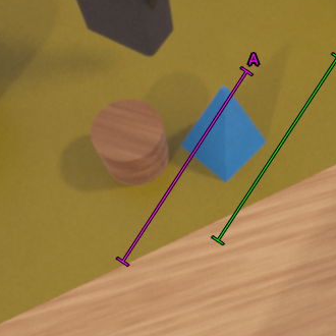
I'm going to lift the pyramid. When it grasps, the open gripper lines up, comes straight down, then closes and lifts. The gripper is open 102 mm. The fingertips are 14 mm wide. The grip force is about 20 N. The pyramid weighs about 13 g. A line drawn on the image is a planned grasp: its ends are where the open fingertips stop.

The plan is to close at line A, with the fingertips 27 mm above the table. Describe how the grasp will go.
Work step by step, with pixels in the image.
Open fingertips: (122, 261) and (246, 71)
Way in: clear.
The fingers overlap it by 19 mm from their tips.
Width at the pads: 12 mm
Once gripped, the pads press on it about 15° from head-on.
Weight: about 13 g
Center of mass: (223, 131), 1 mm horizontally from the middle of where it's gripped
The pads can hold that.
Answer: It's held firmly, and lifts cleanly.
